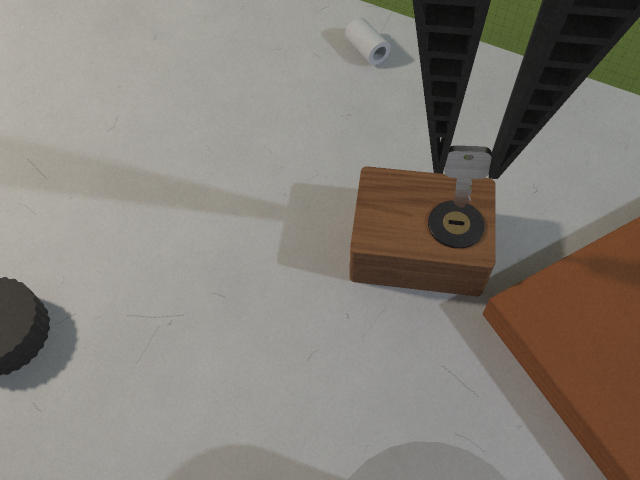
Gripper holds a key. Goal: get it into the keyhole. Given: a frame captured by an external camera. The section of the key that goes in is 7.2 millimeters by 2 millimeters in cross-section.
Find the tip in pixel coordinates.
[461, 205]
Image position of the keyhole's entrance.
[456, 222]
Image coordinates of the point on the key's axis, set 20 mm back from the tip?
[465, 179]
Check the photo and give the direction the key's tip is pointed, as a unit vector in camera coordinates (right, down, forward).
[0.11, 0.52, 0.85]
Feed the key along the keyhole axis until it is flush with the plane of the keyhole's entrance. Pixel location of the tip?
[456, 223]
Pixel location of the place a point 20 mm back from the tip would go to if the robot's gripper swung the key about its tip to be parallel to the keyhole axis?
[469, 179]
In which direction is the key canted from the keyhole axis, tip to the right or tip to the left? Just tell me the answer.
right
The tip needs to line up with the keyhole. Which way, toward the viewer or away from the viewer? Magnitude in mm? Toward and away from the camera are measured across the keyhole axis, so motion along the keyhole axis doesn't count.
1 mm away
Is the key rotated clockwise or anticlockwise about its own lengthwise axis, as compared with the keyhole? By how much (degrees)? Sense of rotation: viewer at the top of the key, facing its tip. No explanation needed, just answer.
0.0°
